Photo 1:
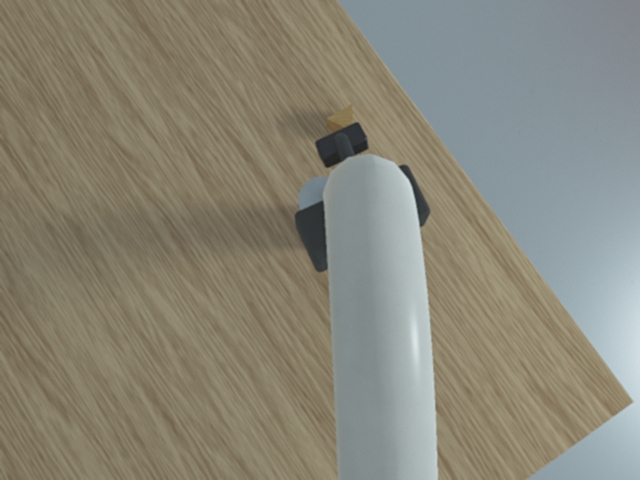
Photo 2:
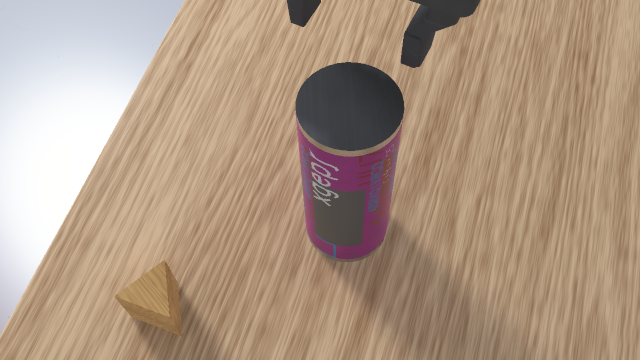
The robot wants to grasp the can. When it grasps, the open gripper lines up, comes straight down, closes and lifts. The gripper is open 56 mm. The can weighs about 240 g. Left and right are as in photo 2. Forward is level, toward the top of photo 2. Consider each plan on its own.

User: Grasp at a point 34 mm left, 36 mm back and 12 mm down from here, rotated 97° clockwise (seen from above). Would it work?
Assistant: No

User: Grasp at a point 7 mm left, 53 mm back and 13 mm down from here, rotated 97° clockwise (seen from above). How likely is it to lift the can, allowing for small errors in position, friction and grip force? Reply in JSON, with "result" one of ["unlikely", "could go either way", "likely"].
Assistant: {"result": "could go either way"}

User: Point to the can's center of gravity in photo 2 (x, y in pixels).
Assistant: [347, 173]
